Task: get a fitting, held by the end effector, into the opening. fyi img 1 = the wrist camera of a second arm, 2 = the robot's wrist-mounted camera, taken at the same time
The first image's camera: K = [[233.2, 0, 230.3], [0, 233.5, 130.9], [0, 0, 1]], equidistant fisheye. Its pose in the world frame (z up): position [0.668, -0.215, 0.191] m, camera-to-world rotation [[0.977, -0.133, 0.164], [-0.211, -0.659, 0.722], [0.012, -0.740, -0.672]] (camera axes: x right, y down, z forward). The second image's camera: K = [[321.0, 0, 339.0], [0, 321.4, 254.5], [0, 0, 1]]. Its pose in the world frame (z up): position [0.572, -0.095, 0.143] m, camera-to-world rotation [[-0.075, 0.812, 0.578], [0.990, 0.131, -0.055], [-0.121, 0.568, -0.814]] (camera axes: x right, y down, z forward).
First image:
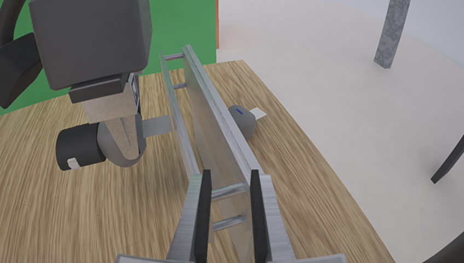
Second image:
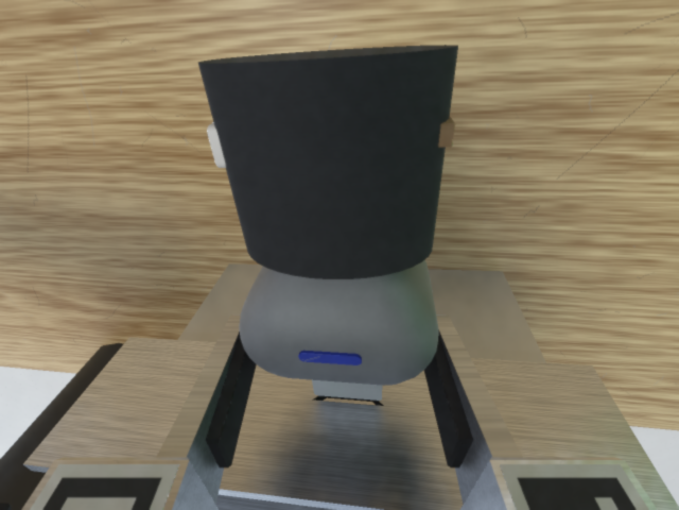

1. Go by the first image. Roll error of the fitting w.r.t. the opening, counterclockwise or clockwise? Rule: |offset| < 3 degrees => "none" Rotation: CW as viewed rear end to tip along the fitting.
none
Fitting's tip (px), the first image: (171, 123)
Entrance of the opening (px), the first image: (174, 123)
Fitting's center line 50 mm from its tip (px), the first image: (101, 140)
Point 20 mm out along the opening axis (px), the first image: (145, 129)
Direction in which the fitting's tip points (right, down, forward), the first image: [0.94, -0.22, 0.26]
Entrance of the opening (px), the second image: (348, 397)
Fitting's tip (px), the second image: (348, 394)
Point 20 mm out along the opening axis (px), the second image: (344, 351)
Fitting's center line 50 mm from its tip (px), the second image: (337, 241)
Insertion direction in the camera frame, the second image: [0.06, 0.82, 0.57]
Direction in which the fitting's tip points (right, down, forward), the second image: [0.06, 0.82, 0.57]
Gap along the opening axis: 2 mm
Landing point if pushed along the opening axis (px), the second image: (348, 397)
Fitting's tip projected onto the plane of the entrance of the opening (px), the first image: (174, 123)
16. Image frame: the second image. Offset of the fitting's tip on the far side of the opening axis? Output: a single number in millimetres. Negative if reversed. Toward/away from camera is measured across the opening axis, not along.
0
